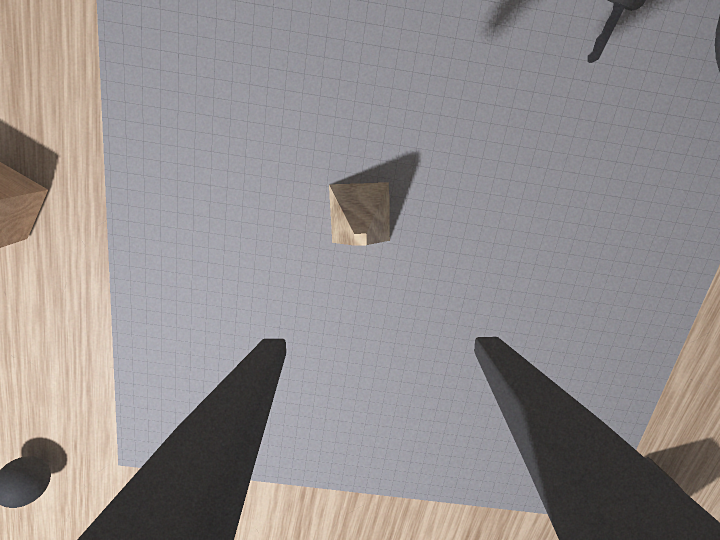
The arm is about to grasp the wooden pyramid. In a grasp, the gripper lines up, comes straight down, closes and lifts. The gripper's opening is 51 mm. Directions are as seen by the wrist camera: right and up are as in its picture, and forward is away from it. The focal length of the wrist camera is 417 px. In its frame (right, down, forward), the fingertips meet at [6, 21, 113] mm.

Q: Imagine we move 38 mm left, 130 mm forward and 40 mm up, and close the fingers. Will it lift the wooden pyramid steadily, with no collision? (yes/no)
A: no
